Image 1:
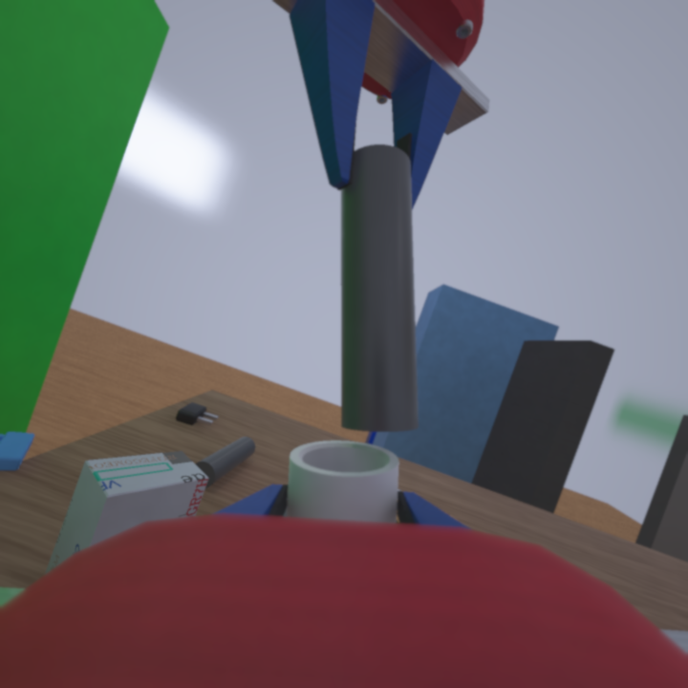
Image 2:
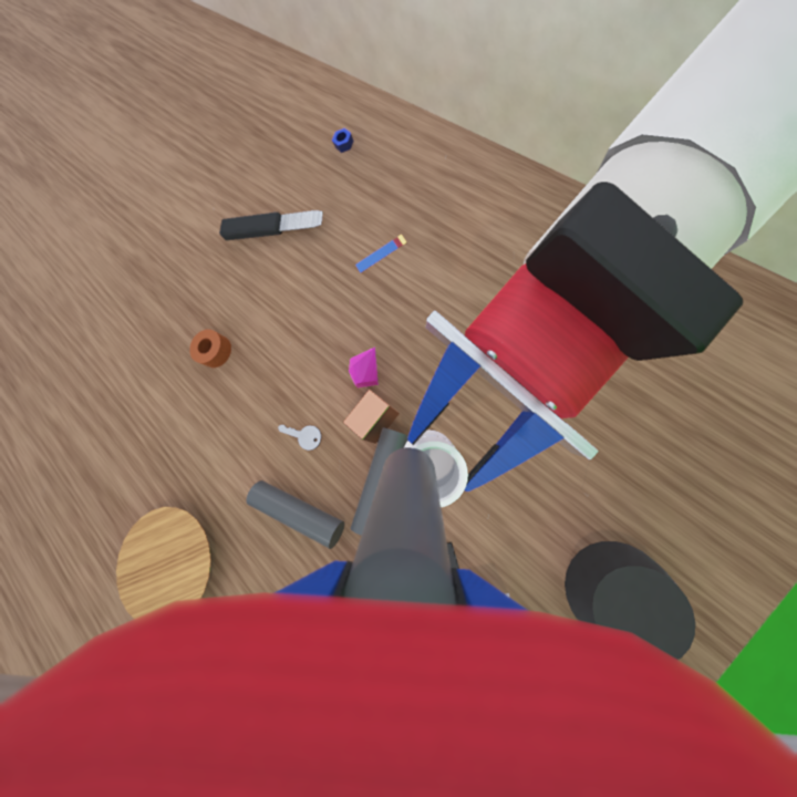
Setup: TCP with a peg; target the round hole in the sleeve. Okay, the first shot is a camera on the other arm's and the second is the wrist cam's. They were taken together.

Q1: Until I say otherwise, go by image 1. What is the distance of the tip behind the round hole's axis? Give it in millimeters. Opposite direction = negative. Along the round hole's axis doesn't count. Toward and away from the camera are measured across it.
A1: 6.4
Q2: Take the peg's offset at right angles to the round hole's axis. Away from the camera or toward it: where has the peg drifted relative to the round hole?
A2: Away from it
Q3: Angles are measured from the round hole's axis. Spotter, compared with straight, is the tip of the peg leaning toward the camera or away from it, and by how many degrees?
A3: Toward the camera, 4.6°
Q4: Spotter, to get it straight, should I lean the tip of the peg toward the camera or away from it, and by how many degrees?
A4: Away from the camera, 4.6°
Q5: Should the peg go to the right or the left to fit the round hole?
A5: It should go to the left.
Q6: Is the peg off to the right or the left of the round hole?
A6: It's off to the right.
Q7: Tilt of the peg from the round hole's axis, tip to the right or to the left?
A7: Right
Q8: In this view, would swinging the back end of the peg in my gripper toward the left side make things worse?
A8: Yes
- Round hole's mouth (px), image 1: [344, 455]
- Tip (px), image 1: [379, 425]
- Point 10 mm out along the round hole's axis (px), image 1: [345, 420]
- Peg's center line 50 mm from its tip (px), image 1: [376, 270]
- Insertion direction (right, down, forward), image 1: [-0.05, 1.00, -0.04]
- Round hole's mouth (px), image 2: [433, 474]
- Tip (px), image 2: [409, 473]
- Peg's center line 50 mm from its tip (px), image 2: [405, 524]
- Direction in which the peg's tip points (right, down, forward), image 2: [0.05, -0.11, 0.99]
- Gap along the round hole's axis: 7.8 mm
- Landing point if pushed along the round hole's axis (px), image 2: [409, 469]
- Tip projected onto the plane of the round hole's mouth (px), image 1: [378, 451]
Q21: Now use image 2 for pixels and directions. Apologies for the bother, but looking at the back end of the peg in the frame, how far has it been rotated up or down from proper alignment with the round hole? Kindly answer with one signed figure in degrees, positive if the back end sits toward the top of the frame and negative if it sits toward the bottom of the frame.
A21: -5.6°
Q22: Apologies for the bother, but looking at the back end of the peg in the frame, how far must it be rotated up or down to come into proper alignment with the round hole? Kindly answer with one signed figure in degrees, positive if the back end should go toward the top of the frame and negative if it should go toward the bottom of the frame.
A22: +5.6°
